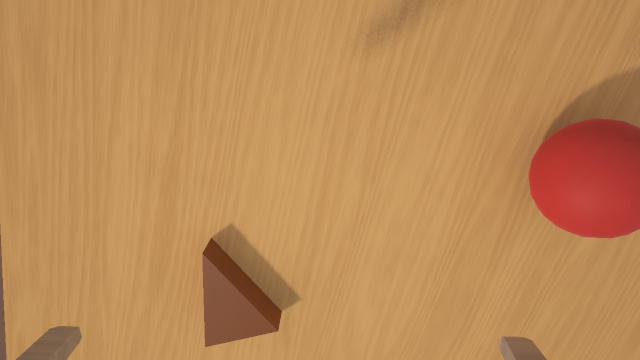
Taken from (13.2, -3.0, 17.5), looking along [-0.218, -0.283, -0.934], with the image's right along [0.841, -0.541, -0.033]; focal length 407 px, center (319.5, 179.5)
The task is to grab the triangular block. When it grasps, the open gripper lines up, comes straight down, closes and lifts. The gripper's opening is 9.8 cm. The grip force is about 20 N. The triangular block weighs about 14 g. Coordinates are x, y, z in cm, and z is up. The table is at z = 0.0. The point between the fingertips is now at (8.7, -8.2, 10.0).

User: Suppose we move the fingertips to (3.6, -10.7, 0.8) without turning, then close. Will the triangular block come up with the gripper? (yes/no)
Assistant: yes

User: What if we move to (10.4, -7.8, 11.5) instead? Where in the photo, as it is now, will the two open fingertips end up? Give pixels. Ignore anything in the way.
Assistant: (86, 334) and (609, 347)

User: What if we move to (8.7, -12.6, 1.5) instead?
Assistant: (254, 267) and (469, 271)

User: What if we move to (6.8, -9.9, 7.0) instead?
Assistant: (131, 327) and (430, 334)

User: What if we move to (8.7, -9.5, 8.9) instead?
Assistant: (139, 336) and (505, 345)
